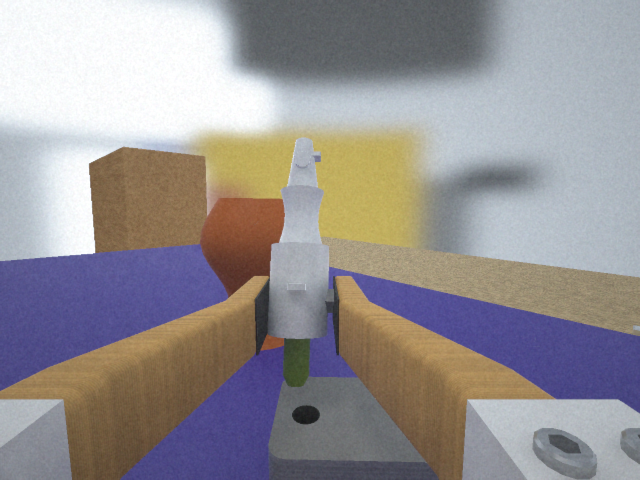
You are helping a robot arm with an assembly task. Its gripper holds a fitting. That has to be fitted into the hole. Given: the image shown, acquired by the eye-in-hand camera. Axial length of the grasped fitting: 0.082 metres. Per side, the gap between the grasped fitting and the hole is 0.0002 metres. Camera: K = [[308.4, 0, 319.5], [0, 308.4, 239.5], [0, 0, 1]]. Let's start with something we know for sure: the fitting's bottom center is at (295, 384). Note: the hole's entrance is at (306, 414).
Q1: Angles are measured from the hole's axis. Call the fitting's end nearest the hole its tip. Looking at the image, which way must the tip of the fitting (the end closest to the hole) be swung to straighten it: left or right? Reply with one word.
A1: right
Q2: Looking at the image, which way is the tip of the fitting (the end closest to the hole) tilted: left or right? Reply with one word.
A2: left
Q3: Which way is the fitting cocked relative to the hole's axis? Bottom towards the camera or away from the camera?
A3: towards
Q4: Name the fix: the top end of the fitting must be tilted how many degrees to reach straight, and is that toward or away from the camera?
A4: 16 degrees toward the camera
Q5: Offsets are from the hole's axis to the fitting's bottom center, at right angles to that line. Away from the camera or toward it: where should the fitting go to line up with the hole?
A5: Toward it
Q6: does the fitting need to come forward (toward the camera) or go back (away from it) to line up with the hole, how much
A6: forward, 2.9 mm
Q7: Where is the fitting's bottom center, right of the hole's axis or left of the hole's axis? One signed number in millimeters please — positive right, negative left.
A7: -3.3
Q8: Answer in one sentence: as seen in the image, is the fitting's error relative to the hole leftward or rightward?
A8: Its error is leftward.
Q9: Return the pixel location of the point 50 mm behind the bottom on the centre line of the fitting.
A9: (301, 229)
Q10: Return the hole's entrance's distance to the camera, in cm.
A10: 11.1 cm
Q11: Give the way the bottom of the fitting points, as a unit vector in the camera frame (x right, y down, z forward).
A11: [-0.03, 0.99, -0.15]
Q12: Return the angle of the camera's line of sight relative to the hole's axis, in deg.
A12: 53°
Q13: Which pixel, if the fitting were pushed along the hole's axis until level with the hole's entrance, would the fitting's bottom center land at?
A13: (295, 408)
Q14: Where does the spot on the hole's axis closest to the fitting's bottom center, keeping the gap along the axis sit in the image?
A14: (306, 389)
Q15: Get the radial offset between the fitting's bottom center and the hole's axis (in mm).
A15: 4.4 mm
